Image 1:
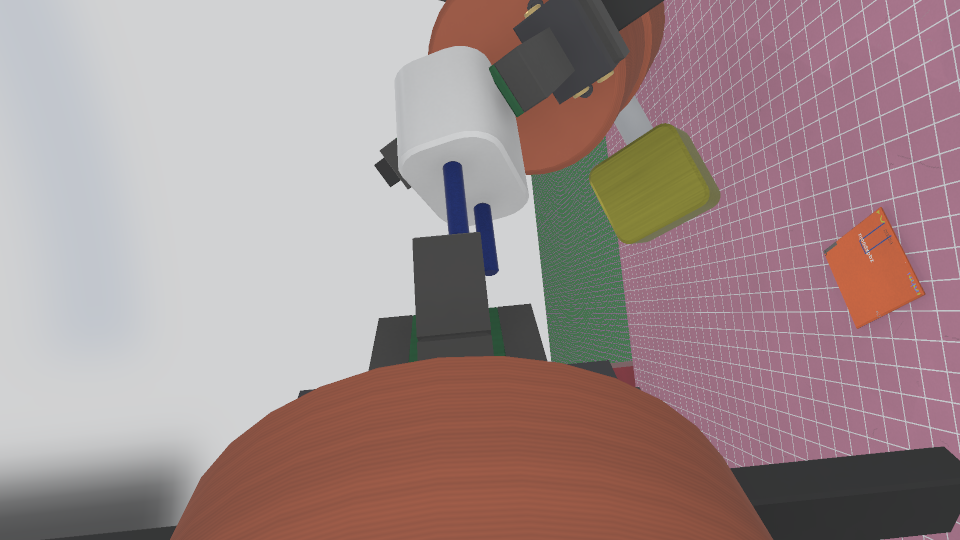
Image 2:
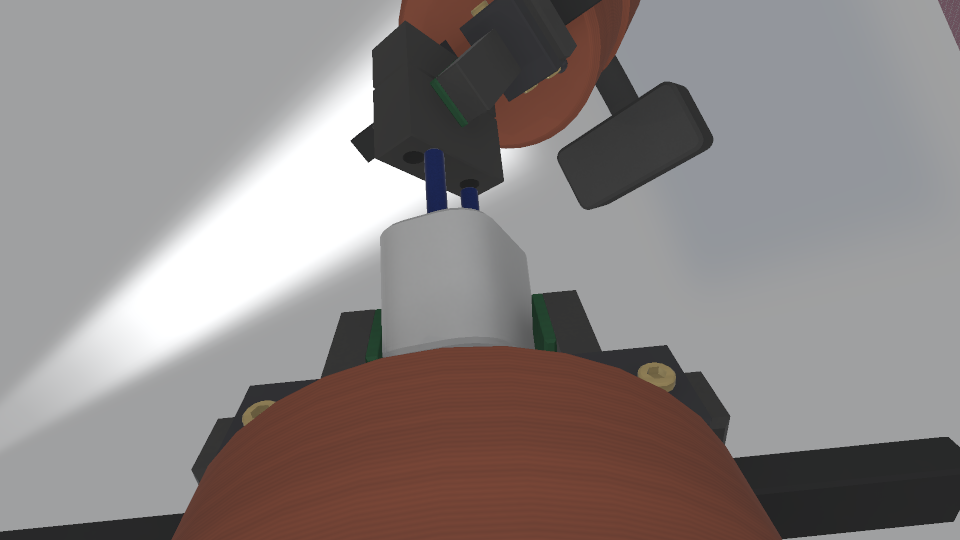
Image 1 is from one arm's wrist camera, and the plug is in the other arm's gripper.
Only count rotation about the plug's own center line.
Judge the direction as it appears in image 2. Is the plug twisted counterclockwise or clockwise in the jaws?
counterclockwise

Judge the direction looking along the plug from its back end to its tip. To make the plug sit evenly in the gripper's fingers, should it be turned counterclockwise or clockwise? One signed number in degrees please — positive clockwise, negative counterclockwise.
21

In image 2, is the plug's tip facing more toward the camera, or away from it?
away
